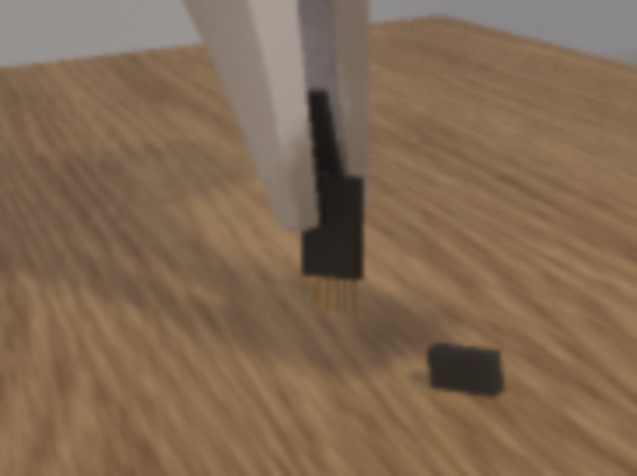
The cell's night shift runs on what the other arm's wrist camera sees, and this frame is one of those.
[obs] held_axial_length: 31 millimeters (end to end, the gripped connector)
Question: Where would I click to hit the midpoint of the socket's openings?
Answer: (462, 348)
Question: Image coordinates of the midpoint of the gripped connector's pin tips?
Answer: (332, 311)
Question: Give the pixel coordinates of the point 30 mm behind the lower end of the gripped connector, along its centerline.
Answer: (332, 180)
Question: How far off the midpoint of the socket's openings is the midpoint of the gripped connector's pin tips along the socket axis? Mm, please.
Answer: 4.9 mm
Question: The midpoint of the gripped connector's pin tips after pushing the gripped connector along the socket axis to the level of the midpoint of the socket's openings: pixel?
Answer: (335, 331)
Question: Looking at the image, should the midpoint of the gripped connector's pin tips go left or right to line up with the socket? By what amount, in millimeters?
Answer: right, 27.3 mm
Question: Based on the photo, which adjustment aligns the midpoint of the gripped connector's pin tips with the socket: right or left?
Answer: right
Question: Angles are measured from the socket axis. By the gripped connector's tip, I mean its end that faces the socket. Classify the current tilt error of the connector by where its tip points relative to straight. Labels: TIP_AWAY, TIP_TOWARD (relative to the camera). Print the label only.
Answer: TIP_TOWARD
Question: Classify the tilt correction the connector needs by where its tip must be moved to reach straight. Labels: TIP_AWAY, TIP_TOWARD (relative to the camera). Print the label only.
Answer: TIP_AWAY
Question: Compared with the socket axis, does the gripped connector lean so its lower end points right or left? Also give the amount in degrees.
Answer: left, 8 degrees
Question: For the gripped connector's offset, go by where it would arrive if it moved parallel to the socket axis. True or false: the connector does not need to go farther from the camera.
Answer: True
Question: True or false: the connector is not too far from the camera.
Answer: False
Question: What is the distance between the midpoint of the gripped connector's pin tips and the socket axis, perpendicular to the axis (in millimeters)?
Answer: 36.0 mm
